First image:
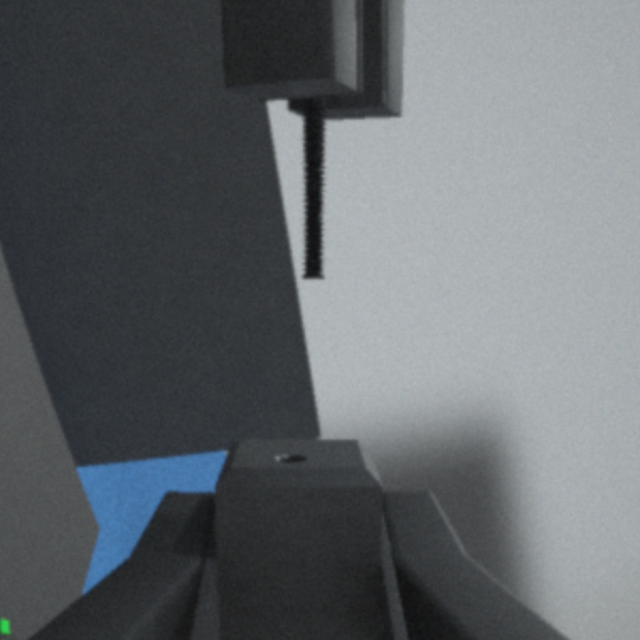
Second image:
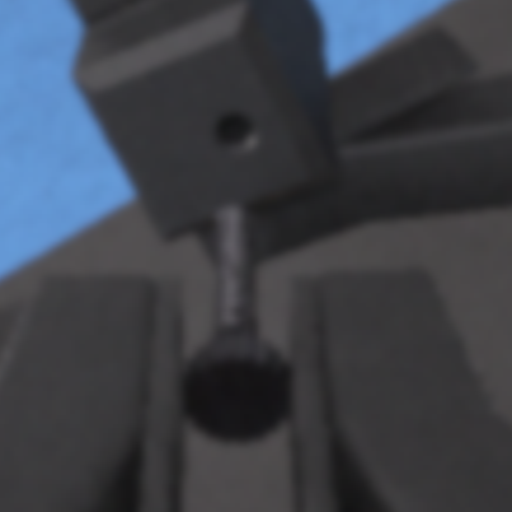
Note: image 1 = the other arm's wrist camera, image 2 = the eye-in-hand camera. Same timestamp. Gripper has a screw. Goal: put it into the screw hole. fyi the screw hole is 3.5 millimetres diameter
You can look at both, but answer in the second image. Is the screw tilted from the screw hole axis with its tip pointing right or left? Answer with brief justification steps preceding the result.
Tip at [234, 221]
20 mm back along its center line: [236, 360]
If it were straight, that would be at [226, 365]
The difference has a component of 10.1 px right
At about 15.01 px/mm, that's 10.1 / 15.01 = 0.7 mm
Its rear end leans asin(0.7 / 20) = 2° that way, so its tip points left
=> left
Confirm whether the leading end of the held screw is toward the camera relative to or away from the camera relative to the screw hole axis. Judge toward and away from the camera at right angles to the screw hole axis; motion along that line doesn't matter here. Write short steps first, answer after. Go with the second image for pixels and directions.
The second image: tip at [234, 221], screw hole at [235, 132]
The first image: tip at [313, 278], screw hole at [291, 458]
Let g be the gap along the axis, d the offset away from the second image's camera, and s the offset to the right in the second image
s ≈ 0.4 mm
In the second image it looks 7.0 mm out along the axis: 0.44 g + 0.9 d = 7.0
In the first image it looks 21.1 mm out along the axis: 0.96 g + 0.13 d - 0.23 s = 21.1
Solving: g = 22.5 mm, d = -3.2 mm
=> toward
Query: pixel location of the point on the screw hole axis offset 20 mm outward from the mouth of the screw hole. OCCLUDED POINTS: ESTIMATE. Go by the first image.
[291, 297]
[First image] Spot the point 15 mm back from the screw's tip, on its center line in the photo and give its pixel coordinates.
[314, 152]
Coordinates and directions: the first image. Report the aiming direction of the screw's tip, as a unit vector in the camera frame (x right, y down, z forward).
[0.00, 0.99, 0.12]
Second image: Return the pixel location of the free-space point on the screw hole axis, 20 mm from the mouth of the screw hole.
[228, 240]
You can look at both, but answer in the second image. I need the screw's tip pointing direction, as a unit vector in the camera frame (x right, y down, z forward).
[0.02, -0.29, 0.96]
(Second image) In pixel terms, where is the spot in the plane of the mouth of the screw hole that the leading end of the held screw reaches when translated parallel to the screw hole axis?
[240, 101]
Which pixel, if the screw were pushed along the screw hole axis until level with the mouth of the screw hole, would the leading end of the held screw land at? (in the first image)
[313, 462]
